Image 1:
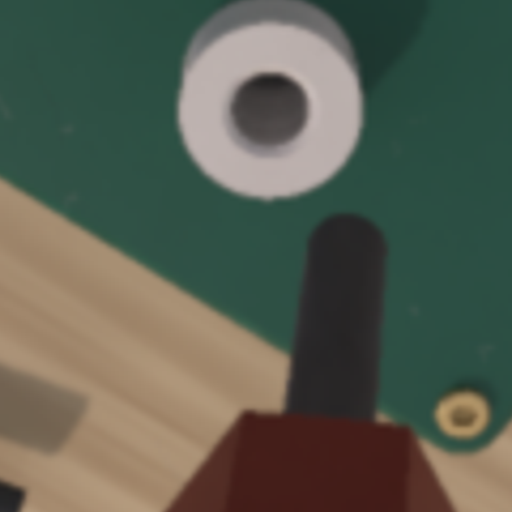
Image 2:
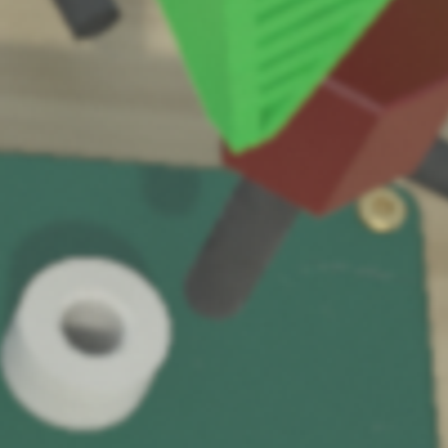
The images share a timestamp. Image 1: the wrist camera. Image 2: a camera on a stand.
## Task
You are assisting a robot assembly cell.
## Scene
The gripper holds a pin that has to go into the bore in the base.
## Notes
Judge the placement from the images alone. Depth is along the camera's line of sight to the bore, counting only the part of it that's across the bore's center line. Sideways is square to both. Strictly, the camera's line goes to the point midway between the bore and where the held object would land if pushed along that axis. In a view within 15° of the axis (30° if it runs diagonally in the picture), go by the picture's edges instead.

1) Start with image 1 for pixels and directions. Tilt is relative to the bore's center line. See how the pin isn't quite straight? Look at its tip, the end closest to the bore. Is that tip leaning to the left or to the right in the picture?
Right

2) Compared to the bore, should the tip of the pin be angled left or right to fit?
Left.
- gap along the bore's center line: 14 mm
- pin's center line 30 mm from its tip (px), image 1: [327, 438]
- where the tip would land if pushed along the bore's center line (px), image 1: [340, 189]
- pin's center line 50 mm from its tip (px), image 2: [335, 81]
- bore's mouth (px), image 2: [94, 324]
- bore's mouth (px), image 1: [270, 112]
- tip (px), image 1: [347, 249]

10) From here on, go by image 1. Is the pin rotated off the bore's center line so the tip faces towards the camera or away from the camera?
towards

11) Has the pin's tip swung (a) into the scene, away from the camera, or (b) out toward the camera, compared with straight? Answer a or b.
b
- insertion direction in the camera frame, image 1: [0.02, -0.38, 0.92]

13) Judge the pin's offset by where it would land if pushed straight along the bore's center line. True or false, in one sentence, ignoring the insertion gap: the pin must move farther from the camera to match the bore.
False, it must not move farther from the camera.

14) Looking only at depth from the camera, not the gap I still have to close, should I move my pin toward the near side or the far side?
Toward the near side.

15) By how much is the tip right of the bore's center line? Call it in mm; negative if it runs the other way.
+6

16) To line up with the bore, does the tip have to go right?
no
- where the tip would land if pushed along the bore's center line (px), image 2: [181, 351]
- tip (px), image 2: [214, 290]
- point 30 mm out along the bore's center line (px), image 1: [271, 240]
